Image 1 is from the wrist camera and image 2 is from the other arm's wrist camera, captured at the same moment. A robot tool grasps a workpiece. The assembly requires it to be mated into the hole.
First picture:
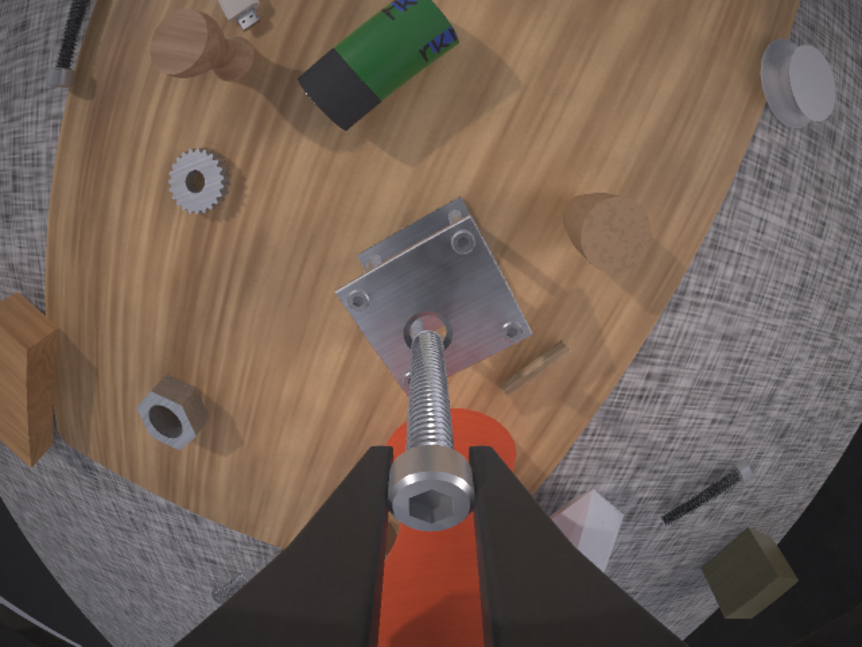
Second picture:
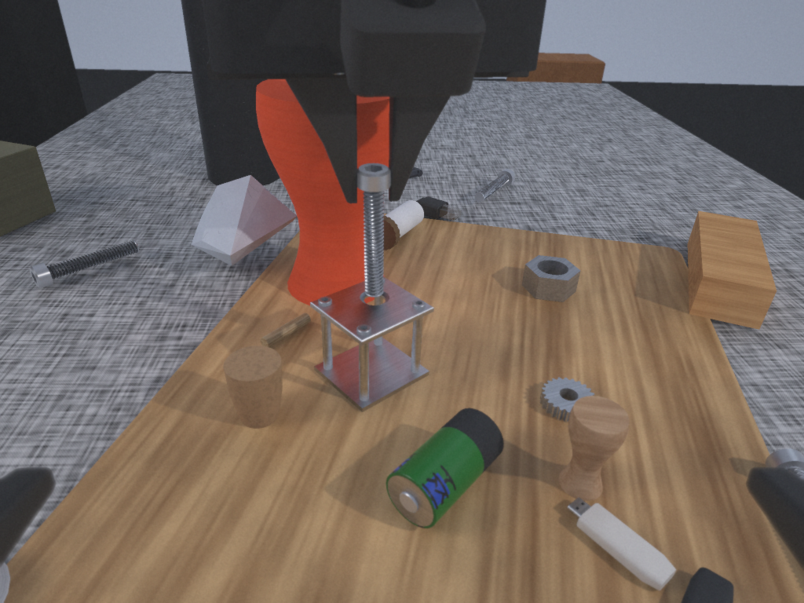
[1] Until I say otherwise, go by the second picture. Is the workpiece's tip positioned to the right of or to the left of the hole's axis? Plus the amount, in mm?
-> Left, 0.3 mm
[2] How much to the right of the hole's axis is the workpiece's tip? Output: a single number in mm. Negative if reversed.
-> -0.3
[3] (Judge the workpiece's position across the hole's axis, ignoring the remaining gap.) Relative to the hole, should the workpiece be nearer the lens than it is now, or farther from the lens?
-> Nearer
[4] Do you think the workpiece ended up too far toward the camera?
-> No
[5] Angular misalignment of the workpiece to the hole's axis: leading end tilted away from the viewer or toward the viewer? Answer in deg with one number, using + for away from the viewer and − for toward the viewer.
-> 2
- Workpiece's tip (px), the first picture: (427, 343)
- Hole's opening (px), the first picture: (428, 334)
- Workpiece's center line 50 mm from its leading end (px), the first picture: (429, 445)
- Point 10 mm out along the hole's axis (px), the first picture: (427, 349)
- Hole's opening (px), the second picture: (374, 297)
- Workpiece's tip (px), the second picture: (374, 292)
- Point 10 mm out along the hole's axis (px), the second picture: (374, 280)
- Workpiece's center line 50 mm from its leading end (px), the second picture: (373, 204)
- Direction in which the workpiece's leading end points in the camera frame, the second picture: [-0.02, 0.82, 0.57]
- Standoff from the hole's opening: 1.3 mm
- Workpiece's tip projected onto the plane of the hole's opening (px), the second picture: (374, 294)
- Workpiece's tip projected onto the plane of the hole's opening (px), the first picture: (427, 342)
